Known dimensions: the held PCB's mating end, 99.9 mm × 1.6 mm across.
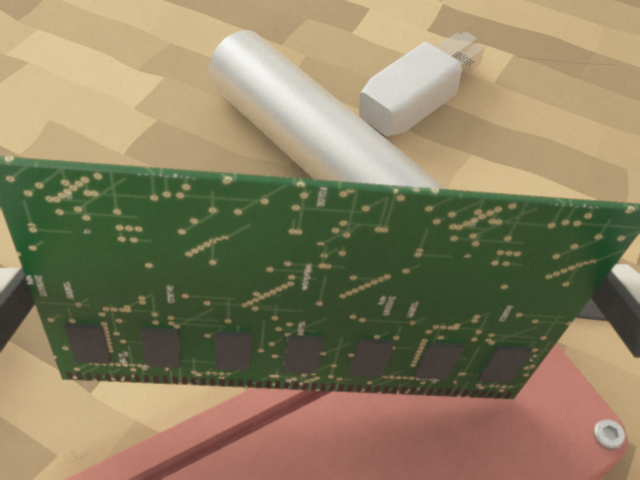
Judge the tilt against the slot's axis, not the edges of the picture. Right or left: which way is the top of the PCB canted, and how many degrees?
Right, 7 degrees
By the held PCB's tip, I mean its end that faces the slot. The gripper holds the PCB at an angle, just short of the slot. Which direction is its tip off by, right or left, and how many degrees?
Left, 7 degrees
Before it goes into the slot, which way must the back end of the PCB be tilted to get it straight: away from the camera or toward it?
The back end must be tilted 2° toward the camera.
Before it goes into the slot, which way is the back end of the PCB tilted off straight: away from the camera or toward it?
The back end is tilted 2° away from the camera.
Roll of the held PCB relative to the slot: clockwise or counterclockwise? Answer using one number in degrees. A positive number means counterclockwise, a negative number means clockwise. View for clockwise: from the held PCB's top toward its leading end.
-28
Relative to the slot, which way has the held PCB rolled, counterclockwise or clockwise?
Clockwise
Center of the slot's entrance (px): (297, 401)
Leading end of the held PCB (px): (295, 387)
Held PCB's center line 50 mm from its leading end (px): (322, 250)
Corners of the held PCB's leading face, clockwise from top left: (76, 373), (501, 393), (502, 399), (74, 380)
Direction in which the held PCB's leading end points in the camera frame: [-0.12, 0.62, 0.78]
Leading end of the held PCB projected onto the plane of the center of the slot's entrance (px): (295, 399)
